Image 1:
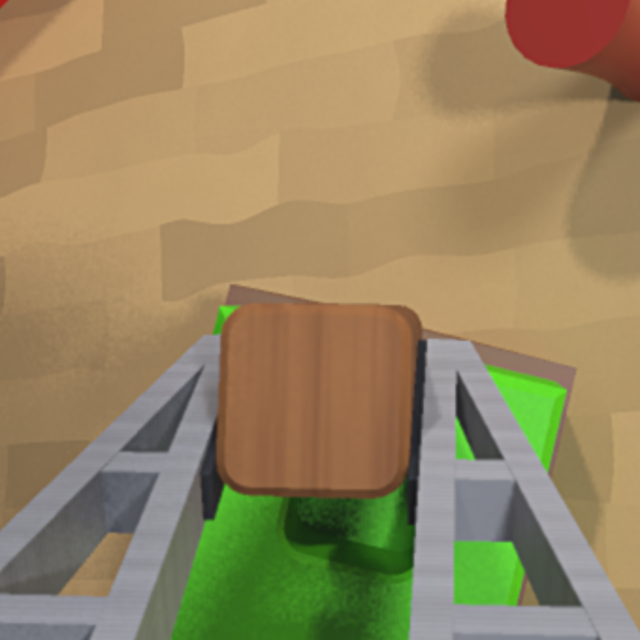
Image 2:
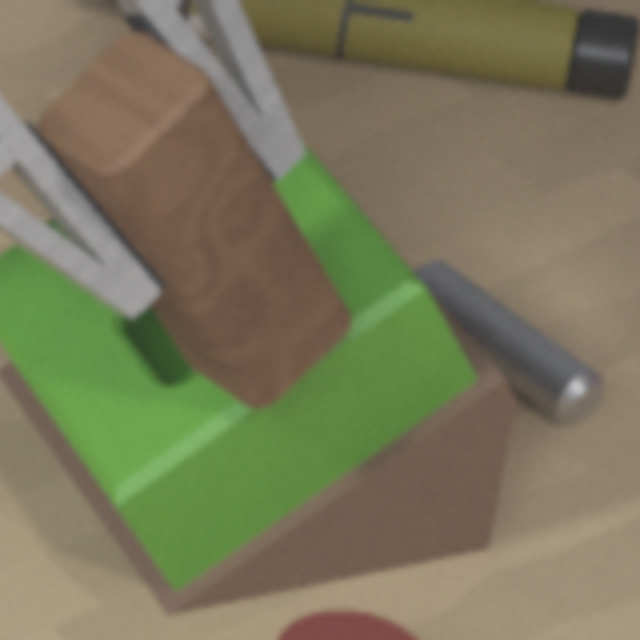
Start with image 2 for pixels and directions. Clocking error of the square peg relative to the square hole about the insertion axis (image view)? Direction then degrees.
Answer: CCW 12 deg

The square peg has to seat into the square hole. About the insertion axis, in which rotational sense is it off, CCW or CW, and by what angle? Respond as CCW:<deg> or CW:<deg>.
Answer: CCW:12

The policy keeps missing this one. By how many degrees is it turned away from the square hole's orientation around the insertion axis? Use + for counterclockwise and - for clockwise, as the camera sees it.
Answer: 12°

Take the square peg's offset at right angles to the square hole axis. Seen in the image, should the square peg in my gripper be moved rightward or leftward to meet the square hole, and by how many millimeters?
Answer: Leftward, 6.0 mm

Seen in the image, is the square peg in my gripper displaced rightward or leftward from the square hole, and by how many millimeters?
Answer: Rightward, 6.0 mm

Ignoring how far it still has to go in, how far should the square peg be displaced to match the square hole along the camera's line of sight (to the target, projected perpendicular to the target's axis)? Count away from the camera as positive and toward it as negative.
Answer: +15.3 mm
